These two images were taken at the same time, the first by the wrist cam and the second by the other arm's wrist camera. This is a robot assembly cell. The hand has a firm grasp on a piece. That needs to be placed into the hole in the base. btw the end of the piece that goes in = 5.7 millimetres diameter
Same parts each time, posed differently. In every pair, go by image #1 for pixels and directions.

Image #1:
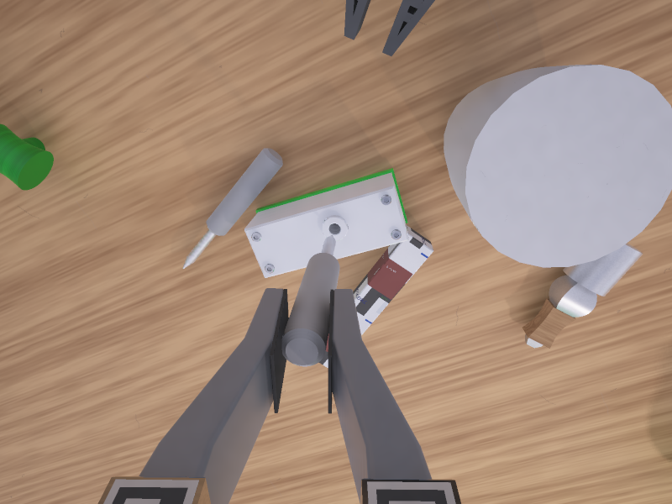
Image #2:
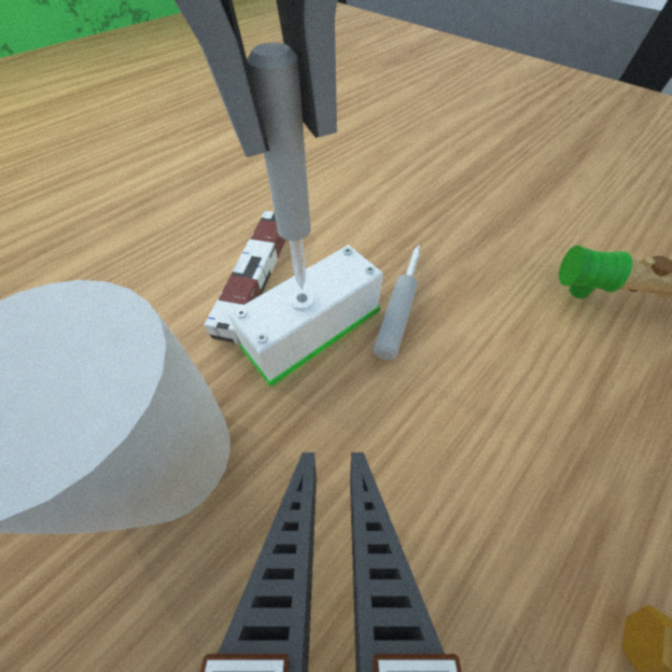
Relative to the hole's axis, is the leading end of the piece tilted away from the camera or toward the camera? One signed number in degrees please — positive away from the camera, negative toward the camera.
0
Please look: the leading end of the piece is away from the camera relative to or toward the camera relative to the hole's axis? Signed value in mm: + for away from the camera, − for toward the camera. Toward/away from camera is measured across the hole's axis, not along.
+2.4
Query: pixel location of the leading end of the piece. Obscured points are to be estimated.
(331, 235)
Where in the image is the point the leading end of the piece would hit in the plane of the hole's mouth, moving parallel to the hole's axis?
(332, 233)
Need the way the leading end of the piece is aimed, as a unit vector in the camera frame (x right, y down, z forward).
[0.08, -0.39, 0.92]
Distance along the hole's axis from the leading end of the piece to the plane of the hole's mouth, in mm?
3.7 mm

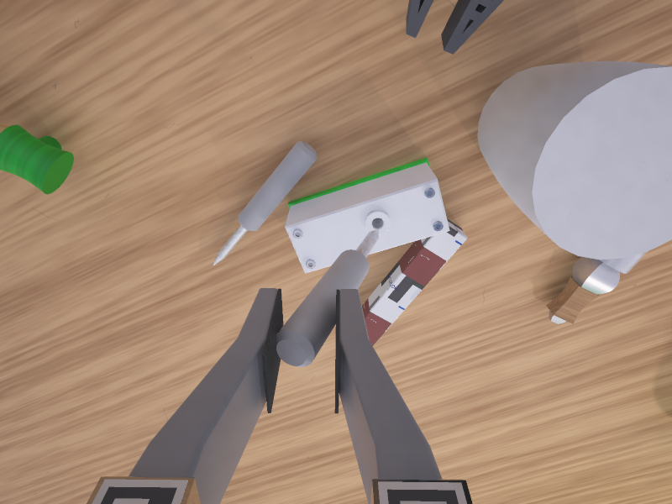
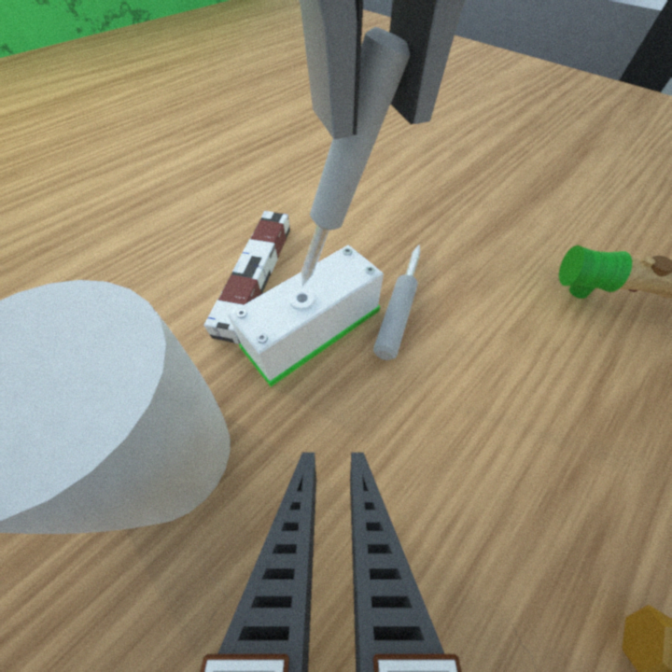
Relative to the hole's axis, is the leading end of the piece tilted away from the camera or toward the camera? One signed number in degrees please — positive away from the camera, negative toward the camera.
+5
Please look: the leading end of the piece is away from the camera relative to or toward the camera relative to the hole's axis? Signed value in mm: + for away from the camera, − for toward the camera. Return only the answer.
-1.3
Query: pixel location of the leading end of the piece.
(377, 229)
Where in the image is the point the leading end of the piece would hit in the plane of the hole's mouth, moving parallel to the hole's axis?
(376, 221)
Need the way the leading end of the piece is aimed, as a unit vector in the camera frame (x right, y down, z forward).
[0.35, -0.42, 0.84]
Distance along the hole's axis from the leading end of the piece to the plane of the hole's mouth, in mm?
10.4 mm

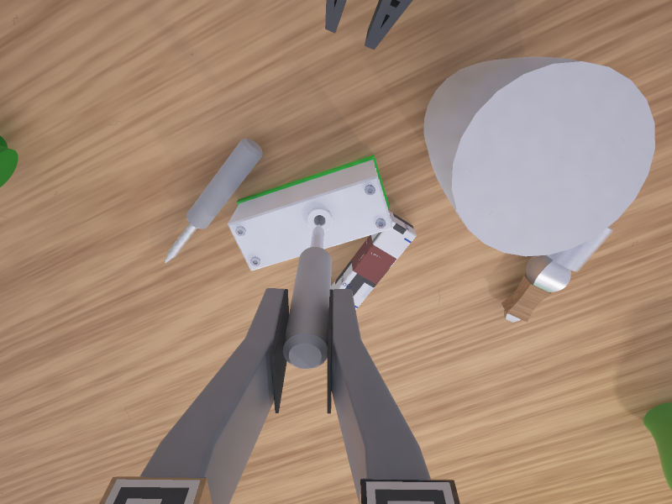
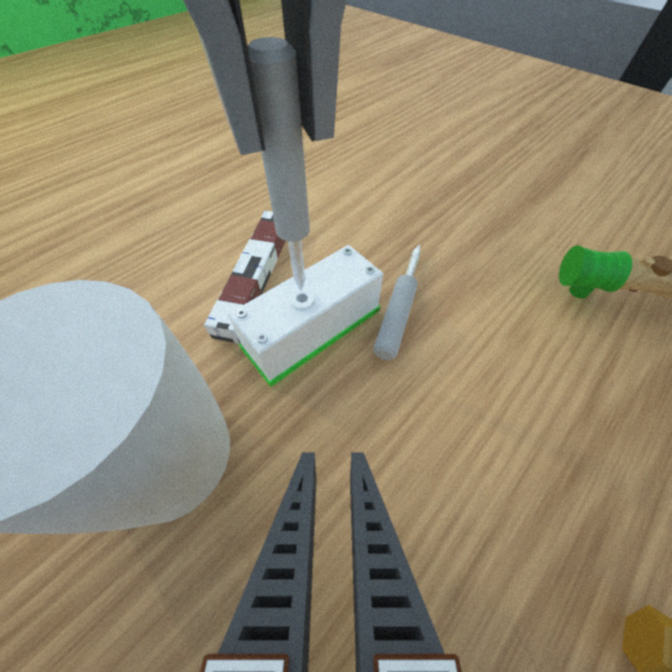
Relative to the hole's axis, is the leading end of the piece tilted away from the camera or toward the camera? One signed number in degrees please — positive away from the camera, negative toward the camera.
0
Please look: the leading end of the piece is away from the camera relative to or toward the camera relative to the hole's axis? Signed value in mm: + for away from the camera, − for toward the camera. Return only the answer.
0.0
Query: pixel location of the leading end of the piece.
(319, 225)
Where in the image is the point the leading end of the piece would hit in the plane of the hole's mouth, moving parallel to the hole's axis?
(319, 220)
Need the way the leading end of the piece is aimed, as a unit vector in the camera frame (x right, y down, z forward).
[0.00, -0.46, 0.89]
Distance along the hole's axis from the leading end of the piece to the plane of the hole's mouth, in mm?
5.5 mm

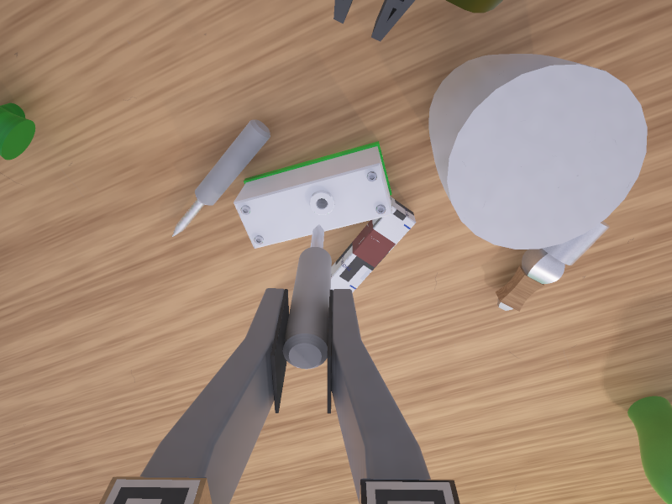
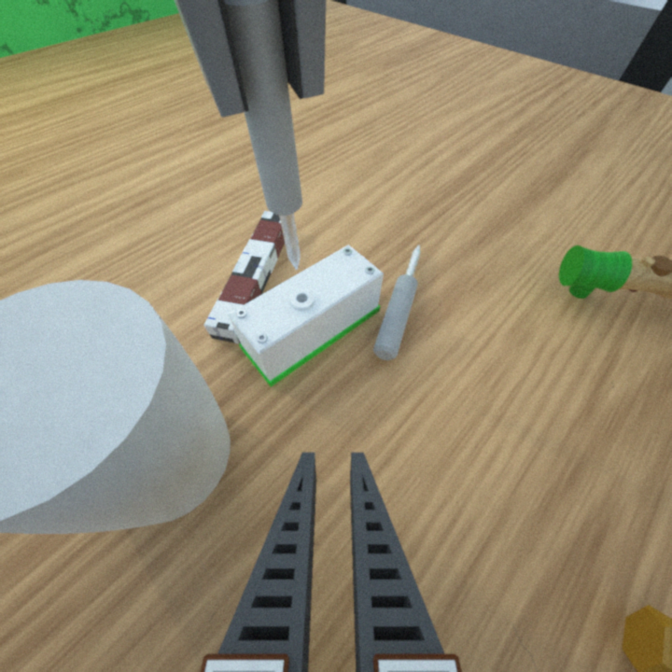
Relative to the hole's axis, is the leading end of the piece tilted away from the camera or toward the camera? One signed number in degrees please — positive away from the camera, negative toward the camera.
+3
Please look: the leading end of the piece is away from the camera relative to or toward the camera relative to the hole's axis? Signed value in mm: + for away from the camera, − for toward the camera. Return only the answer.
+4.0
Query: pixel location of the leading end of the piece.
(319, 225)
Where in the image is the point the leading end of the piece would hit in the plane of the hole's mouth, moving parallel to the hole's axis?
(321, 210)
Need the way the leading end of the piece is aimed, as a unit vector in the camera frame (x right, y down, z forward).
[0.00, -0.46, 0.89]
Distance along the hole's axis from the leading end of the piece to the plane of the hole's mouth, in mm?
17.0 mm

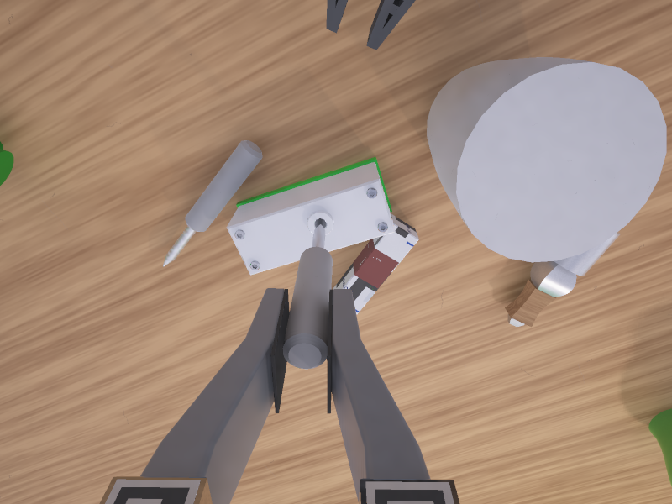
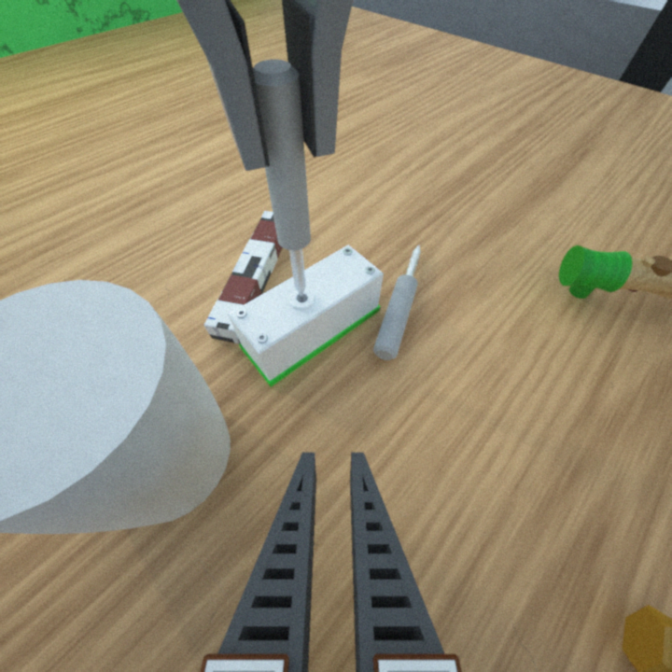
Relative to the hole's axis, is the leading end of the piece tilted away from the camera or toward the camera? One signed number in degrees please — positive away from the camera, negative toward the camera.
0
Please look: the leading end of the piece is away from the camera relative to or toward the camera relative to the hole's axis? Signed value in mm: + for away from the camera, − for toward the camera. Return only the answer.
0.0
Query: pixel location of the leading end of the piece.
(320, 225)
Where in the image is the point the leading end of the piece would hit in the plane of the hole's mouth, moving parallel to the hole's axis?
(320, 224)
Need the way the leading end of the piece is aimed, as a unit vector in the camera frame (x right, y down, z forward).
[0.01, -0.46, 0.89]
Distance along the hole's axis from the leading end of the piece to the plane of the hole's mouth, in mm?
0.7 mm
